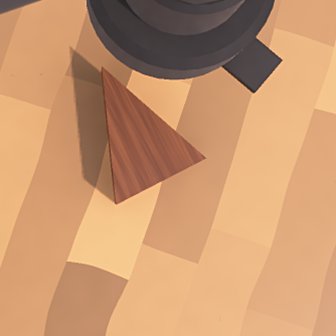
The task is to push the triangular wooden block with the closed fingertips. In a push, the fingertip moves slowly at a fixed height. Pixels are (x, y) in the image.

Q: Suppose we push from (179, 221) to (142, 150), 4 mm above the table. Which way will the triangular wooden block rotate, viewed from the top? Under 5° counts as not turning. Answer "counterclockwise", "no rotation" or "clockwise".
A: no rotation
